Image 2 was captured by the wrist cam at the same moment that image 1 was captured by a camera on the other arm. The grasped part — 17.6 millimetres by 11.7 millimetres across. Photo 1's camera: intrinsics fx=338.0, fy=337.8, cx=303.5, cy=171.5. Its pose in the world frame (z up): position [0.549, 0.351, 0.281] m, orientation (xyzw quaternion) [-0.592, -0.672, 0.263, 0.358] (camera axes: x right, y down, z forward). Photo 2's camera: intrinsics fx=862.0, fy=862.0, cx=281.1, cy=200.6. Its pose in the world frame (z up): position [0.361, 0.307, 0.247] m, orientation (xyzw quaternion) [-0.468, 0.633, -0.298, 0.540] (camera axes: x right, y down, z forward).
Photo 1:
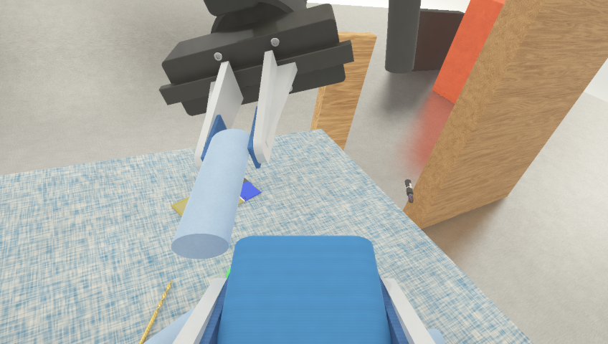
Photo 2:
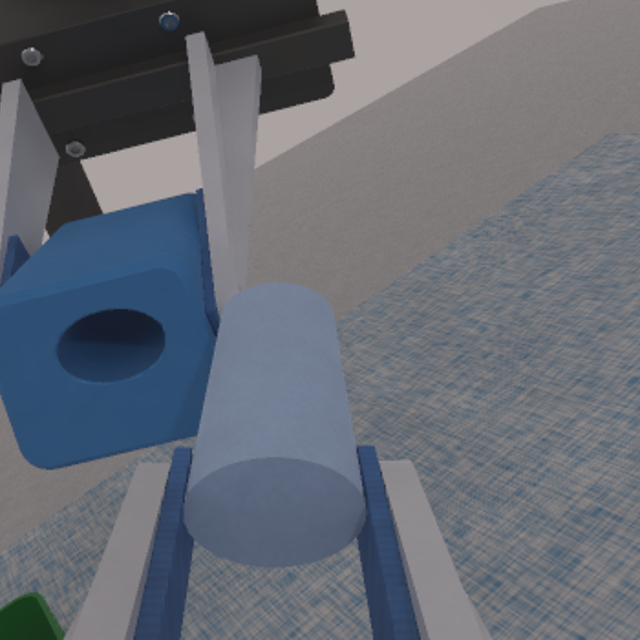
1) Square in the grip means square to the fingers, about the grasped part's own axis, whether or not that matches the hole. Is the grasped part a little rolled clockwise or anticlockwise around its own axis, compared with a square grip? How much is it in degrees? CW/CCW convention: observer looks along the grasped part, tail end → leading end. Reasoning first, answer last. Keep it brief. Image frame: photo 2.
Across its leading end, its midline runs from [222, 318] to [333, 317]
Square in the fingers, that would run from [222, 318] to [333, 317]
So it's rolled about 0°
=> 0°
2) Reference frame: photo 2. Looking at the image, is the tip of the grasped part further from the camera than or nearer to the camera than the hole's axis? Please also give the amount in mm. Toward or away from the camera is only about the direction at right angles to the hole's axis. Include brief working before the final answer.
Photo 2: leading end at [277, 318], hole at [110, 347]
Photo 1: leading end at [199, 246], hole at [295, 260]
Let g be the gap along the axis, d the offset away from photo 2's camera, and s the offset to the right in photo 2
s ≈ 24.6 mm
In photo 2 it looks -14.4 mm out along the axis: 0.41 g + 0.89 d - 0.19 s = -14.4
In photo 1 it looks 3.4 mm out along the axis: 0.82 g - 0.5 d - 0.29 s = 3.4
Solving: g = 4.8 mm, d = -13.2 mm
=> 13.2 mm nearer
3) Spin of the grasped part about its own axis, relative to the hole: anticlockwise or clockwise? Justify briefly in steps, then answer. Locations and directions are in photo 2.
Across its leading end, its midline runs from [222, 318] to [333, 317]
Matched to the hole, that would run from [224, 331] to [331, 305]
So it's rolled about 14° clockwise
=> clockwise
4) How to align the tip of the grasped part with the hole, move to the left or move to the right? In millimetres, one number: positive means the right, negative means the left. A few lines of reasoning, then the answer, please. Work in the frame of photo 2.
Leading end at [277, 318], hole at [110, 347]
Gap along the axis ≈ 4.9 mm
Pushed straight in, it lands at [277, 307]
Its miss has a component of 152.3 px to the right
Scale that way ≈ 6.18 px/mm
Offset = 152.3 / 6.18 = 24.6 mm
=> -24.6
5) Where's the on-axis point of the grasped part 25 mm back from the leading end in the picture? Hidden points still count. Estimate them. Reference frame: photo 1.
[217, 188]
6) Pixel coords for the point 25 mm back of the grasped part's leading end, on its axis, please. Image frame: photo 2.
[276, 386]
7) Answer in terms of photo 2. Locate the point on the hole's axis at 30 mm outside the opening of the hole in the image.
[68, 436]
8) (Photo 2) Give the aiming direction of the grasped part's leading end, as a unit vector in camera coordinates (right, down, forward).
[0.00, -0.22, 0.98]
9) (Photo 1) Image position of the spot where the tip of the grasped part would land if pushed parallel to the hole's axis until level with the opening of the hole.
[195, 261]
